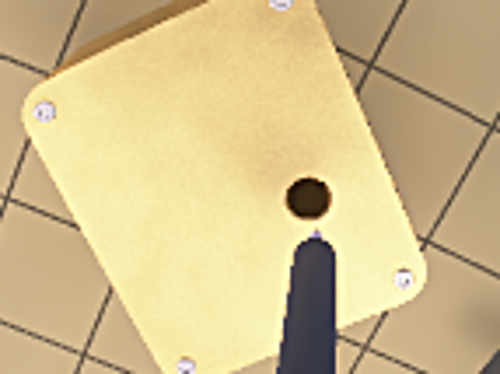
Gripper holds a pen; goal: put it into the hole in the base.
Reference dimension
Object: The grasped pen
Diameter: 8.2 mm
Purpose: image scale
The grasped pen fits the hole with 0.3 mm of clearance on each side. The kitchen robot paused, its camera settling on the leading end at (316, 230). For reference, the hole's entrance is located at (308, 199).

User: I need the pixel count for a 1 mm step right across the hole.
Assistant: 4.9
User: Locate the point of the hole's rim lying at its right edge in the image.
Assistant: (329, 197)
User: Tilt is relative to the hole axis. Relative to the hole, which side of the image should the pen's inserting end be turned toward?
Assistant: Left
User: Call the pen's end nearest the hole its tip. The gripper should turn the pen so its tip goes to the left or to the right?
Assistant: So the tip goes to the left.
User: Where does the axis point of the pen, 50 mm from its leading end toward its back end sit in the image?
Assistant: (310, 322)
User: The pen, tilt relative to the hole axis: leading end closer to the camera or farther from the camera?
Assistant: farther
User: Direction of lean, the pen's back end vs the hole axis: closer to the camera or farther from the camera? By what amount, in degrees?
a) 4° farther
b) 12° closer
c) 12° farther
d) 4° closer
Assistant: d
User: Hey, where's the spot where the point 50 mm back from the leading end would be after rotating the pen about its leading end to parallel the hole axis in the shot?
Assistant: (330, 341)
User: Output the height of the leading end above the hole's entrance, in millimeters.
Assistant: 3.3 mm
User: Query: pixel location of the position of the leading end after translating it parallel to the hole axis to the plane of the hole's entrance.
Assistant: (315, 224)
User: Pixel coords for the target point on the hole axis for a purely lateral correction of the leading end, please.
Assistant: (309, 204)
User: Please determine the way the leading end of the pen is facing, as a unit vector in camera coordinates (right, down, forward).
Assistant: [0.04, -0.46, 0.89]
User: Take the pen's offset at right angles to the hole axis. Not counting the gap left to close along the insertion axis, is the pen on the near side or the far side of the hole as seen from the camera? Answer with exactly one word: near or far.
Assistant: far
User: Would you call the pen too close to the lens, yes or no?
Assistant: No
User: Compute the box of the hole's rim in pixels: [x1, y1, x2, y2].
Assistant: [287, 179, 330, 219]
